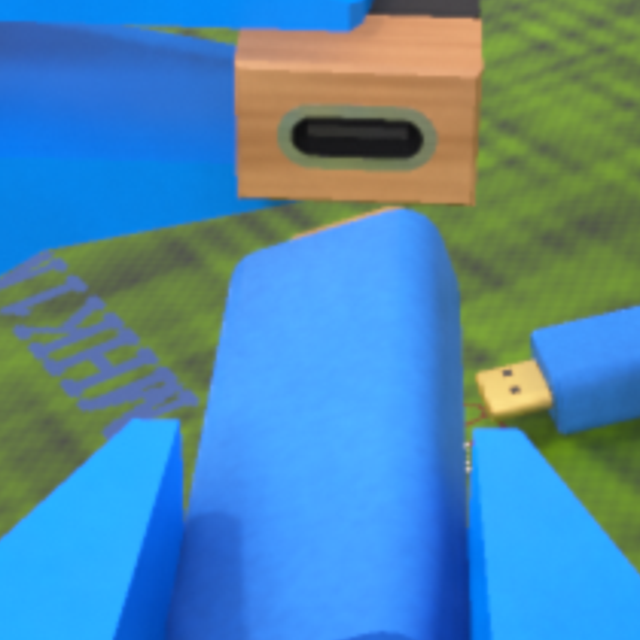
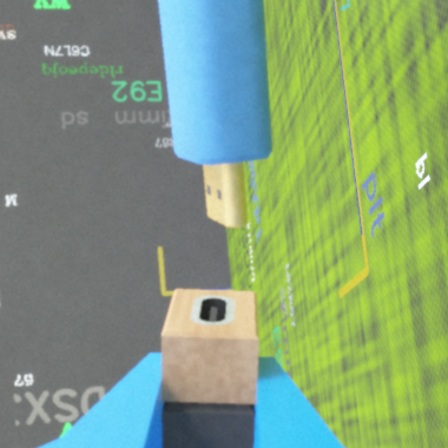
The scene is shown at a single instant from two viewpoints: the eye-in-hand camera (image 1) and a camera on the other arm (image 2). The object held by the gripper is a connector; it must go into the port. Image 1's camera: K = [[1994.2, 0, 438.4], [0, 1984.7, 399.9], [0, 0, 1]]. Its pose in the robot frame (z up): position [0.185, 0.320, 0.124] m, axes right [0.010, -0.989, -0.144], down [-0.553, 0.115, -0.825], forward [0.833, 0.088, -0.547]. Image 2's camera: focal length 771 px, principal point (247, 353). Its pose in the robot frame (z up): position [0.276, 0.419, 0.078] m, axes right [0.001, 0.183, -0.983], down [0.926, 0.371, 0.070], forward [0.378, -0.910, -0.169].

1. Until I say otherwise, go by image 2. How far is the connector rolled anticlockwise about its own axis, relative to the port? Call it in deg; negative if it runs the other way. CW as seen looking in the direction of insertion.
21

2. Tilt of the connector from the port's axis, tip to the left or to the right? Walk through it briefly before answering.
Tip at (227, 221)
20 mm back along its center line: (211, 24)
If it were straight, that would be at (232, 24)
The difference has a component of 21.4 px to the left
At about 9.92 px/mm, that's 21.4 / 9.92 = 2.2 mm
Its tail end leans asin(2.2 / 20) = 6° that way, so its tip points to the right
Answer: right

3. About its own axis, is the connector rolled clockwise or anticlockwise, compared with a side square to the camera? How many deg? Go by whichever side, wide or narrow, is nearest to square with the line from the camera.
anticlockwise, 18°
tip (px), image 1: (349, 236)
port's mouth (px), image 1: (357, 137)
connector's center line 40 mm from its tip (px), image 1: (321, 608)
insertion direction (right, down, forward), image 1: [0.00, -0.58, 0.81]
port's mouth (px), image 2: (213, 309)
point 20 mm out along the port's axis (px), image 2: (217, 130)
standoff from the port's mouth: 10.4 mm
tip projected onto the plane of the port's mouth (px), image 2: (225, 310)
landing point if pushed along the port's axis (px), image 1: (355, 155)
